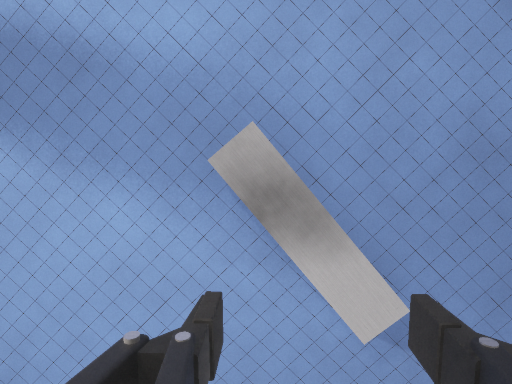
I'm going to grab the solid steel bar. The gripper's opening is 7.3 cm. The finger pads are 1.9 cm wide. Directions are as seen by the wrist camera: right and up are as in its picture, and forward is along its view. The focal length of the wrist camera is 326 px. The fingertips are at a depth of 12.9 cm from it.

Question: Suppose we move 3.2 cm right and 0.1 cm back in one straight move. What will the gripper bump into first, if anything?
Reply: Nothing

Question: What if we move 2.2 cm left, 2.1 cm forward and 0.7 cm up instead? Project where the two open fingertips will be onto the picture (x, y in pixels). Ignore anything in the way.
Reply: (179, 284) and (338, 286)

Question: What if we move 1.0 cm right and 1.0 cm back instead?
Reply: (248, 327) and (449, 330)

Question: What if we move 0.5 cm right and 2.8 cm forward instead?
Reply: (239, 295) and (392, 297)

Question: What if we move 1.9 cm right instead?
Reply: (270, 316) and (457, 319)

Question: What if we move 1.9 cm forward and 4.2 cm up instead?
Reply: (227, 210) and (389, 210)

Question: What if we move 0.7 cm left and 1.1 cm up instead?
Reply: (205, 290) and (390, 293)

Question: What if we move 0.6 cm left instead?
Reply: (207, 317) and (393, 320)
